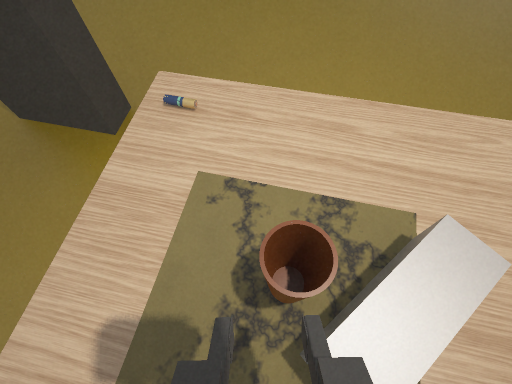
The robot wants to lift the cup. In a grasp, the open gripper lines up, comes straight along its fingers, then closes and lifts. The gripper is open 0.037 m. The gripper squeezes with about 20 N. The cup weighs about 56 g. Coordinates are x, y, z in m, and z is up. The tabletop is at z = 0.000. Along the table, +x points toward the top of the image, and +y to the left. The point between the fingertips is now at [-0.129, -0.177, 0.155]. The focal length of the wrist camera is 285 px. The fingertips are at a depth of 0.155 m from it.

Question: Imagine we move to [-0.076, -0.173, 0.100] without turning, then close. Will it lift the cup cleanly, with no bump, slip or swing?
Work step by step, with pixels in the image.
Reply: Open fingertips: [238, 257] and [284, 255]
Their height above the table: 0.100 m
Way in: clear.
The fingers overlap it by 0.021 m from their tips.
Width at the pads: 0.009 m
Once gripped, the pads press on it about 10° from head-on.
Weight: about 56 g
Center of mass: [292, 272]
The pads can hold that.
Answer: Yes.
